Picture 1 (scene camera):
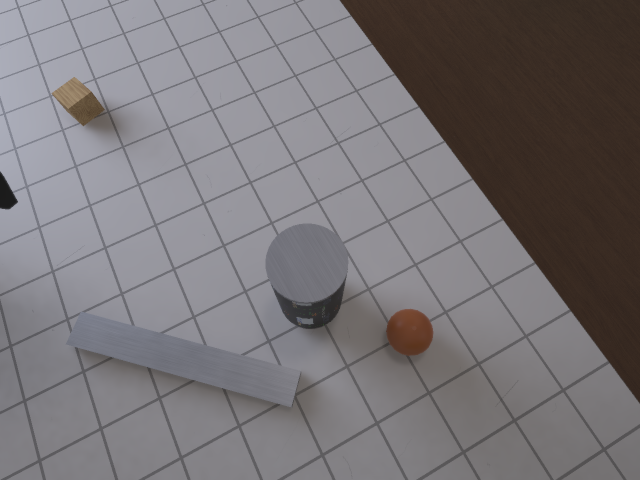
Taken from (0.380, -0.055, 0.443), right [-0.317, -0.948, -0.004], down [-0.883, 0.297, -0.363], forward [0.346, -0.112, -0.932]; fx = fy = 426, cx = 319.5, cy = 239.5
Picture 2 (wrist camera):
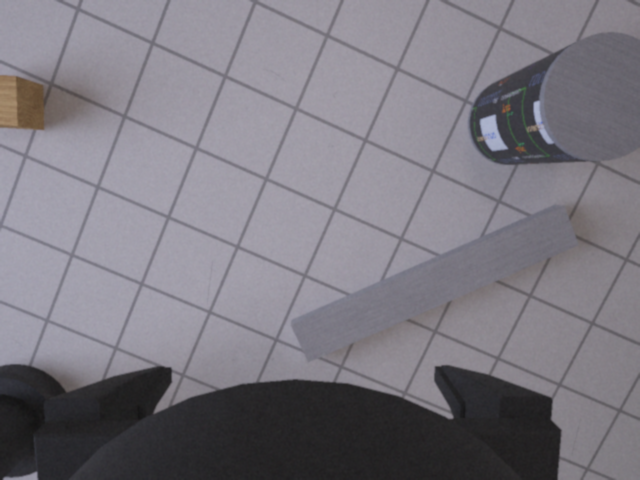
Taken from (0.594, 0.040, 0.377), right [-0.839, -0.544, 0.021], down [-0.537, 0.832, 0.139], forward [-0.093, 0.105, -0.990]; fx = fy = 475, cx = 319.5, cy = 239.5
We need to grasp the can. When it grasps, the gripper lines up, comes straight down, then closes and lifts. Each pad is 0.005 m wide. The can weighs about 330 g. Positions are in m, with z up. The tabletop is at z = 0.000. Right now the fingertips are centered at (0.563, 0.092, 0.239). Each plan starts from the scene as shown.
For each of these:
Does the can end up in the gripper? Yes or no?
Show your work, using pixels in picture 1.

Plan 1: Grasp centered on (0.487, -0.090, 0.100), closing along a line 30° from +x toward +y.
Open fingertips: (286, 233) and (356, 293)
Their height above the table: 0.100 m
Way in: clear.
The fingers overlap it by 0.022 m from their tips.
Width at the pads: 0.062 m
Once gripped, the pads press on it about 15° from head-on.
Weight: about 330 g
Center of mass: (309, 282), 0.012 m horizontally from the middle of where it's gripped
The pads can hold that.
Answer: Yes

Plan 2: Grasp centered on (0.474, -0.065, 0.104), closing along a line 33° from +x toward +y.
Open fingertips: (260, 255) and (335, 314)
Their height above the table: 0.104 m
Way in: clear.
The fingers overlap it by 0.018 m from their tips.
Width at the pads: 0.059 m
Once gripped, the pads press on it about 20° from head-on.
Weight: about 330 g
Center of mass: (309, 282), 0.016 m horizontally from the middle of where it's gripped
The pads can hold that.
Answer: Yes

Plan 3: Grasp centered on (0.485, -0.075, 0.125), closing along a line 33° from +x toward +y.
Open fingertips: (265, 231) and (343, 292)
Their height above the table: 0.125 m
Way in: clear.
Between the pads: nothing. They close 0.003 m short of it.
Answer: No

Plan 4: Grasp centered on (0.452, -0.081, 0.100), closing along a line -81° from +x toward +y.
Open fingertips: (279, 327) and (366, 282)
Their height above the table: 0.100 m
Way in: clear.
The fingers overlap it by 0.022 m from their tips.
They meet a corner or a slope.
That's too steep for friction to hold.
Answer: No

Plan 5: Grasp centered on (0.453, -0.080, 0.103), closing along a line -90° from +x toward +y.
Open fingertips: (274, 318) and (368, 287)
Their height above the table: 0.103 m
Way in: clear.
The fingers overlap it by 0.019 m from their tips.
They meet a corner or a slope.
That's too steep for friction to hold.
Answer: No
